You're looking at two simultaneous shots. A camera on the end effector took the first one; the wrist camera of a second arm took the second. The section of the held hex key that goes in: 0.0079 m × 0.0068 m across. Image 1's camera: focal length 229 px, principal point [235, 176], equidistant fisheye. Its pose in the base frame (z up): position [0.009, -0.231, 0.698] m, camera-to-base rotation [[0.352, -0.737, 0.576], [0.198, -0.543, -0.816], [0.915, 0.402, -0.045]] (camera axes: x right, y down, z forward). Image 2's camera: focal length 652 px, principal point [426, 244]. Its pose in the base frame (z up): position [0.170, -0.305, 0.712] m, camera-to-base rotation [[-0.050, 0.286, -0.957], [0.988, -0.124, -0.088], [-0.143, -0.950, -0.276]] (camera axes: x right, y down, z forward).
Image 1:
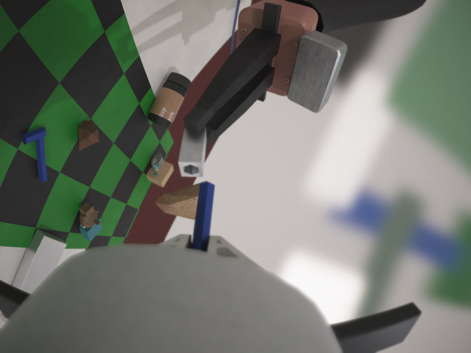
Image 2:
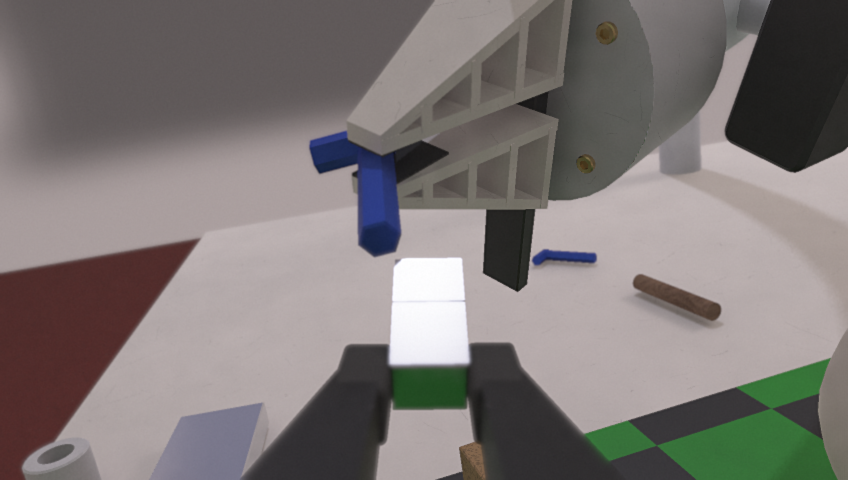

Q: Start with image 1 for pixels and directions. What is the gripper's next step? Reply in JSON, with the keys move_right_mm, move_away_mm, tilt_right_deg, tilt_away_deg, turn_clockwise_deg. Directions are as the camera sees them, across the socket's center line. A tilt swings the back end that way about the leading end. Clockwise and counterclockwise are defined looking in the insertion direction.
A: {"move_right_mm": -8.1, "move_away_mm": -7.3, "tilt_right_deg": 3, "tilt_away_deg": -5, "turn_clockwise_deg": -13}
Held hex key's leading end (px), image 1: [207, 184]
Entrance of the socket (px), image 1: [191, 169]
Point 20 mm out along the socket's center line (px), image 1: [186, 210]
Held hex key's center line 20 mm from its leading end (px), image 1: [202, 225]
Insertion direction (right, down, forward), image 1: [0.00, -0.83, 0.55]
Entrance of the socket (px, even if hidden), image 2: [428, 281]
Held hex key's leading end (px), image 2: [379, 240]
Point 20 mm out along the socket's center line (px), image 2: [427, 215]
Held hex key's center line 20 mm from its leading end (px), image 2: [376, 184]
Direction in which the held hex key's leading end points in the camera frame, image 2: [0.09, 0.56, -0.82]
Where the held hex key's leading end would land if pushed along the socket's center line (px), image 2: [379, 250]
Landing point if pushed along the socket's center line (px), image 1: [207, 180]
